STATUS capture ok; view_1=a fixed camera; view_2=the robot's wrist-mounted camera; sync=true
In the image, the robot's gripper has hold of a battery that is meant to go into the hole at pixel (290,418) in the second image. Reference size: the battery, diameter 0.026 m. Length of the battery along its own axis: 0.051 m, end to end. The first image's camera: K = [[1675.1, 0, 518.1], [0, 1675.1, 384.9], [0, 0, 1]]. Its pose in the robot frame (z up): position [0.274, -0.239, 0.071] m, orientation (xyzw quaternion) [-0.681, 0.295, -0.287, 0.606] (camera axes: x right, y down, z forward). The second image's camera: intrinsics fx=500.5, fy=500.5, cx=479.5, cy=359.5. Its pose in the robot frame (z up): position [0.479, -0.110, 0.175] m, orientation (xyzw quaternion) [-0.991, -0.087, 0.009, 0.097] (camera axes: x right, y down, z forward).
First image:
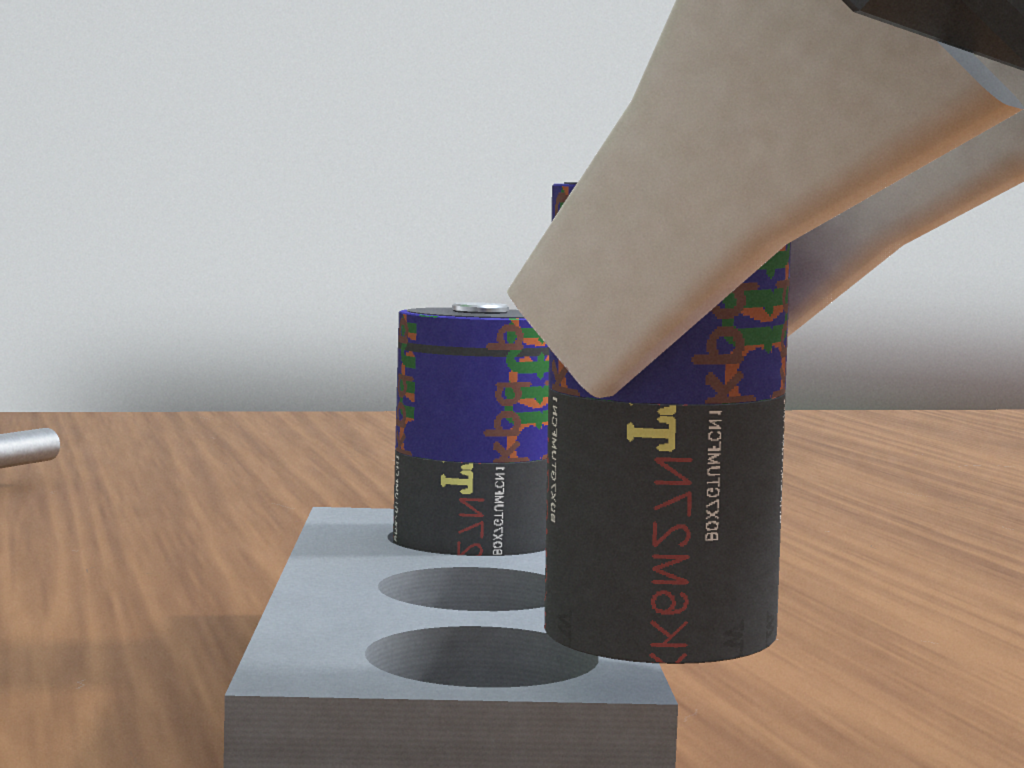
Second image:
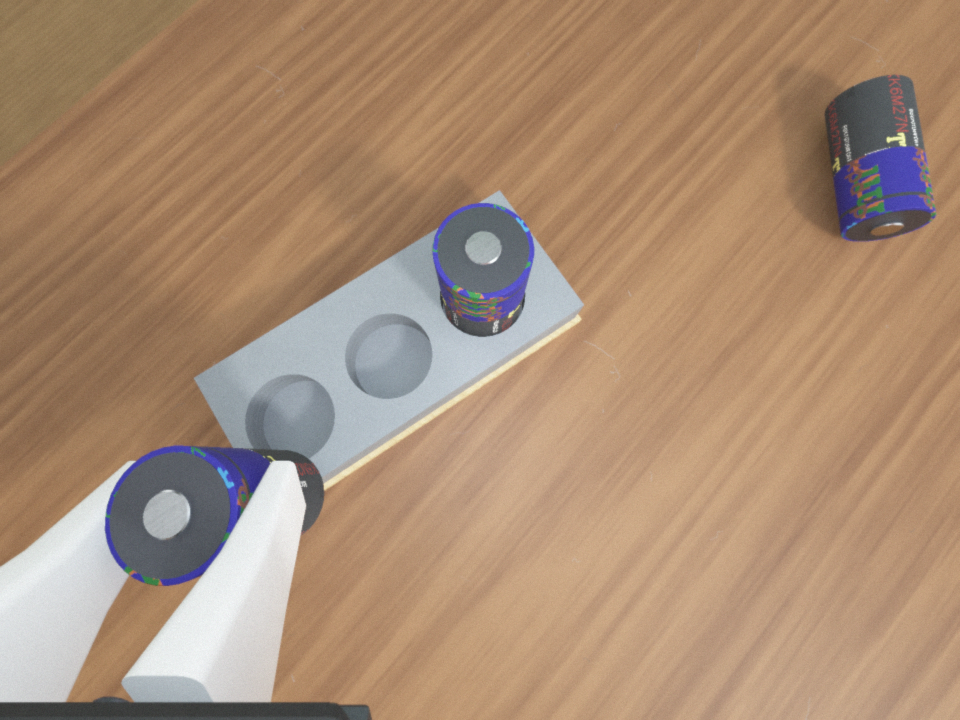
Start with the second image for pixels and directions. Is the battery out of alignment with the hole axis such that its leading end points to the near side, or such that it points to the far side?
Near side
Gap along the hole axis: 6 mm
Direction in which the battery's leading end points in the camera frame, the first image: [-0.02, 0.99, 0.13]
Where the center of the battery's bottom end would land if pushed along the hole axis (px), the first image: [657, 685]
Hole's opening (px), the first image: [481, 654]
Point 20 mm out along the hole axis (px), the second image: [262, 412]
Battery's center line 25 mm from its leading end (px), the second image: [236, 502]
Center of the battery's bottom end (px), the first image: [659, 632]
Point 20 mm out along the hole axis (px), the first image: [487, 488]
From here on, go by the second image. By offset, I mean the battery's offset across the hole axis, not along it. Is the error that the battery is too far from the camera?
No
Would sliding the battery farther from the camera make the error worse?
No
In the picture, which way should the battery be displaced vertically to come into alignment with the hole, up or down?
Up
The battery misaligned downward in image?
Yes
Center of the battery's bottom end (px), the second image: [280, 495]
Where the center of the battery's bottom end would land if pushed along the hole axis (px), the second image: [288, 494]
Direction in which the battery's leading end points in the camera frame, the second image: [0.03, 0.19, 0.98]
